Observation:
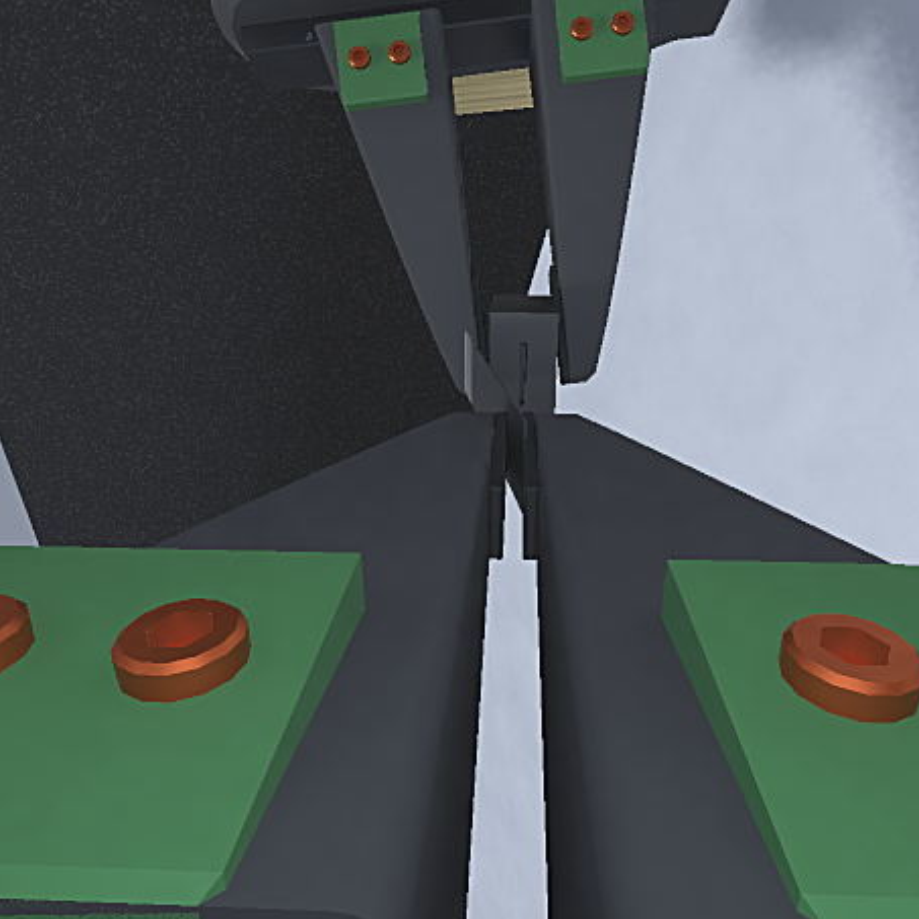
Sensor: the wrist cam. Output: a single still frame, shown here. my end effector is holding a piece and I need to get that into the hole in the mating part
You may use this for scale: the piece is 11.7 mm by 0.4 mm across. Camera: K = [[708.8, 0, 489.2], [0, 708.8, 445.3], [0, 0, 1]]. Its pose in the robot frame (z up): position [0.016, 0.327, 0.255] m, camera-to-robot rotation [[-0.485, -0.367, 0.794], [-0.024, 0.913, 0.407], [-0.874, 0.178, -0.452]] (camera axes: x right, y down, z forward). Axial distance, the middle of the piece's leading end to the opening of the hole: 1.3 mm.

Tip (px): [465, 360]
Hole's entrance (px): [522, 375]
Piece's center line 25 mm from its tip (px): [483, 394]
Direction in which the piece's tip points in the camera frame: [-0.15, -0.33, 0.93]
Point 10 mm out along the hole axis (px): [523, 389]
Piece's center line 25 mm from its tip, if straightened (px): [454, 395]
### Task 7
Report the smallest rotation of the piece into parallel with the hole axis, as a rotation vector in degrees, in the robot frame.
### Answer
[-1, 11, 0]
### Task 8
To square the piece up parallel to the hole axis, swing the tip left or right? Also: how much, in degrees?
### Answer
11° right
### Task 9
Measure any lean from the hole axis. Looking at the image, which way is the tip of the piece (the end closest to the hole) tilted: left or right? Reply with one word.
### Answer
left
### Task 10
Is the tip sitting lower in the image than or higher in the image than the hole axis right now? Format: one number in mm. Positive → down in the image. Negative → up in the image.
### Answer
-3.3
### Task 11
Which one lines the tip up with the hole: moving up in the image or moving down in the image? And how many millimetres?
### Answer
3.3 mm down
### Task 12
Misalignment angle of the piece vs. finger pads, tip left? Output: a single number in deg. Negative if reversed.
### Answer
11
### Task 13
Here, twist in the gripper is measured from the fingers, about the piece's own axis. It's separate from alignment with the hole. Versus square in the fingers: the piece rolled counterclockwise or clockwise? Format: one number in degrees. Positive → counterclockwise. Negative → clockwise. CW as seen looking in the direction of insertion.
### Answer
0
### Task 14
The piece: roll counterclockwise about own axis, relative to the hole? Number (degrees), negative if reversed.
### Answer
0
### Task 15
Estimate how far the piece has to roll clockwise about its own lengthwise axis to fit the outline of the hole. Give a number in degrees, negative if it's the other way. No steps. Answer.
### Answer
0
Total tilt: 11°
